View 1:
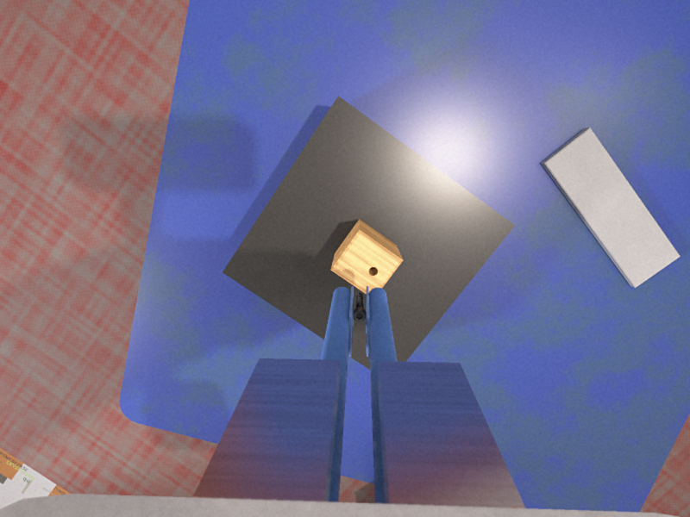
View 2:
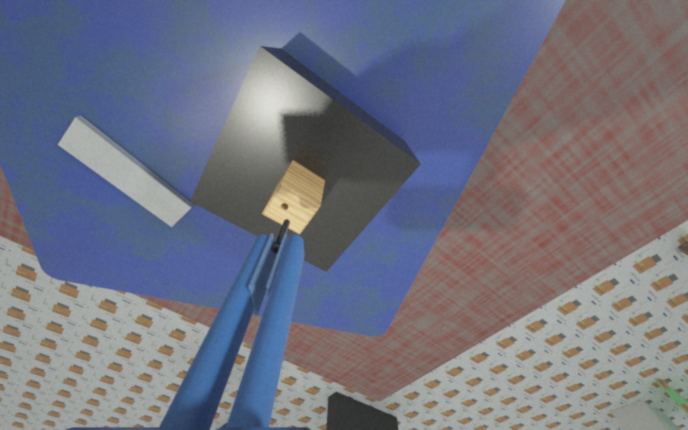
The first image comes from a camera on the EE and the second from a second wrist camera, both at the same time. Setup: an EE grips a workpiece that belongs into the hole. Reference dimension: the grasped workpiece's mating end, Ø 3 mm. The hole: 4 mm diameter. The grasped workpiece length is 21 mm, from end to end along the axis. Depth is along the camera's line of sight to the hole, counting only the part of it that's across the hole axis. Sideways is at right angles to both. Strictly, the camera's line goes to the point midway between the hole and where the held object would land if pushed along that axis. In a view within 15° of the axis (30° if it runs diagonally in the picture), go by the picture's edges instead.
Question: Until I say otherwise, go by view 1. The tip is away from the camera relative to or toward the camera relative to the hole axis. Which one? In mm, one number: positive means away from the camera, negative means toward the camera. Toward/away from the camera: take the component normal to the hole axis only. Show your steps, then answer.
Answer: View 1: tip at x=359, y=295, hole at x=373, y=271
View 2: tip at x=287, y=221, hole at x=284, y=206
Let g be the gap along the axis, d the offset away from view 1's camera, and s the offset to the right in view 1
s ≈ -6.3 mm
In view 1 it looks 8.9 mm out along the axis: 0.25 g + 0.97 d + 0.06 s = 8.9
In view 2 it looks 5.7 mm out along the axis: 0.52 g - 0.74 d + 0.43 s = 5.7
Solving: g = 21.8 mm, d = 3.9 mm
=> 3.9
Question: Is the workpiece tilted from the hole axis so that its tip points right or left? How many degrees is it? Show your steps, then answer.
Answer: Tip at x=359, y=295
20 mm back along its center line: x=359, y=314
If it were straight, that would be at x=360, y=313
The difference has a component of 0.6 px left
At about 2.86 px/mm, that's 0.6 / 2.86 = 0.2 mm
Its tail end leans asin(0.2 / 20) = 1° that way, so its tip points right
=> right, 1°
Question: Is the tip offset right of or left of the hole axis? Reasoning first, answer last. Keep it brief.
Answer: Tip at x=359, y=295, hole at x=373, y=271
Gap along the axis ≈ 21.8 mm
Pushed straight in, it lands at x=359, y=280
Its miss has a component of 14.4 px left
Scale that way ≈ 2.27 px/mm
Offset = 14.4 / 2.27 = 6.3 mm
=> left
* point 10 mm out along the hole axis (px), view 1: x=374, y=277
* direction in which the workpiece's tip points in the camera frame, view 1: [0.04, -0.25, 0.97]
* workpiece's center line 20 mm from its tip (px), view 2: x=277, y=248
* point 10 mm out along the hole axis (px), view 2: x=280, y=216
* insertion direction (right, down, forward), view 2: [0.01, -0.51, 0.86]
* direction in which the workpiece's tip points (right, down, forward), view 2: [0.00, -0.48, 0.88]
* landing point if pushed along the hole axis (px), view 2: x=295, y=199
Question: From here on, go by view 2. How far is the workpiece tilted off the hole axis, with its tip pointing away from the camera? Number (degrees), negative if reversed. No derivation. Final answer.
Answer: 2
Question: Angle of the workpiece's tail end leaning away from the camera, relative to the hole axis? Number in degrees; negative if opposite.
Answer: -2
